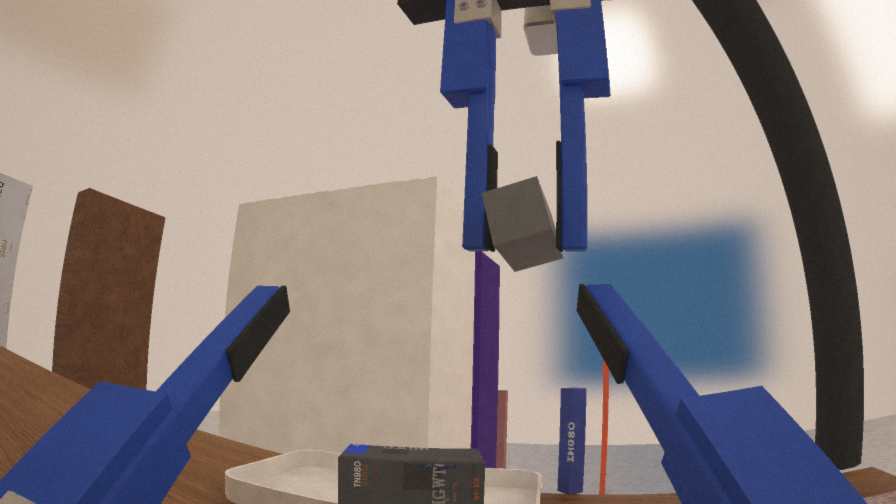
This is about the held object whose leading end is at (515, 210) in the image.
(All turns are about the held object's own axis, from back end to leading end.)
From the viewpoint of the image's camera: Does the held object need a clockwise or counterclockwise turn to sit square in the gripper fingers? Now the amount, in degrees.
16.4° clockwise

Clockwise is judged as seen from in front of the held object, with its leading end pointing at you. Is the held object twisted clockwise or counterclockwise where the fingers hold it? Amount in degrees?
16.4° counterclockwise
